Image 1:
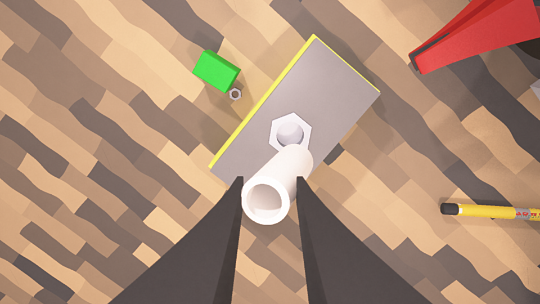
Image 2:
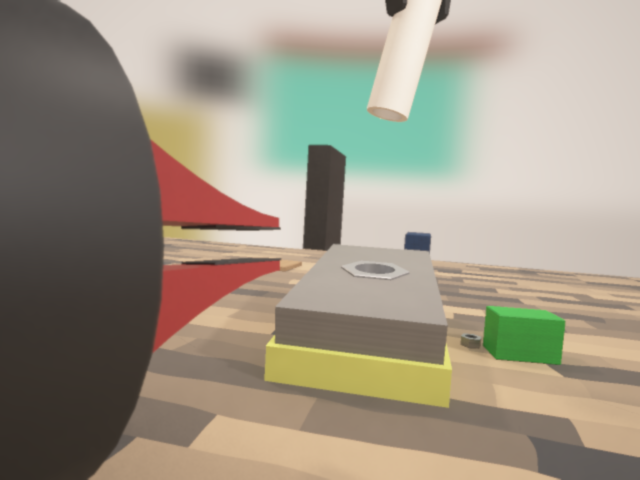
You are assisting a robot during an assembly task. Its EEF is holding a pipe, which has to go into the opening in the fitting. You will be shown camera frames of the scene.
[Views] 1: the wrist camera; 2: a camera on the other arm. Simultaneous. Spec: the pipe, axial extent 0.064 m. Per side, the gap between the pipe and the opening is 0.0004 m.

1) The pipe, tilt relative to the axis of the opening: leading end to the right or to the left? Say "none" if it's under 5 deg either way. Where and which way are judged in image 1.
right

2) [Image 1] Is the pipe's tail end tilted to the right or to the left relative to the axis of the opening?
left

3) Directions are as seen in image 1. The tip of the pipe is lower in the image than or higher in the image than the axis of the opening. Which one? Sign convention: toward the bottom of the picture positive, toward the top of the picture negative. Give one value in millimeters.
0.1
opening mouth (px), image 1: [290, 135]
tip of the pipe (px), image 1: [294, 161]
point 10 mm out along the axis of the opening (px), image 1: [290, 137]
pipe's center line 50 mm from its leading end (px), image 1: [272, 190]
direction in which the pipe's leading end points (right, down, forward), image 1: [0.26, -0.23, 0.94]
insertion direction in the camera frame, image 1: [0.00, -0.23, 0.97]
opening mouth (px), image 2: [374, 268]
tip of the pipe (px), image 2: [386, 114]
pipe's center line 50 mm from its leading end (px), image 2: [415, 15]
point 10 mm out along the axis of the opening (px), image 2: [376, 250]
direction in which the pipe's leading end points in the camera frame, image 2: [-0.27, 0.96, 0.06]
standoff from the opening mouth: 79.5 mm
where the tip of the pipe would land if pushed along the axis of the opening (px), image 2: [377, 268]
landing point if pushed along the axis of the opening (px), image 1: [288, 135]
